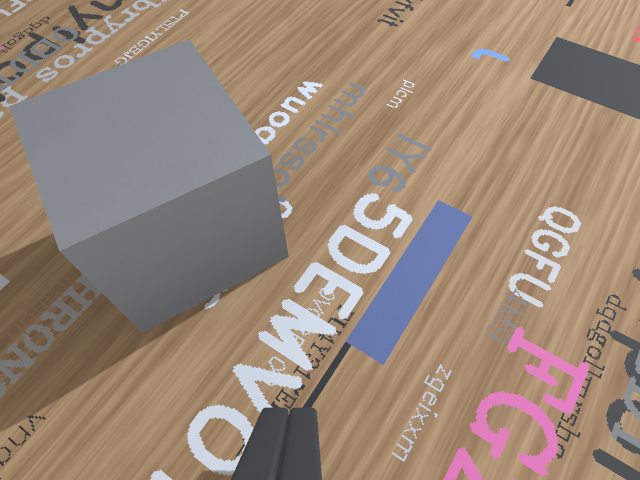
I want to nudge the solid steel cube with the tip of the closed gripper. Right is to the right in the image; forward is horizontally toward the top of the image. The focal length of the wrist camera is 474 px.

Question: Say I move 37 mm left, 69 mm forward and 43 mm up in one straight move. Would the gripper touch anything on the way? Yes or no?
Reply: Yes

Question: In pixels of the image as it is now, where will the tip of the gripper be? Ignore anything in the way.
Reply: (114, 59)

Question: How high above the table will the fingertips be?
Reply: 52 mm
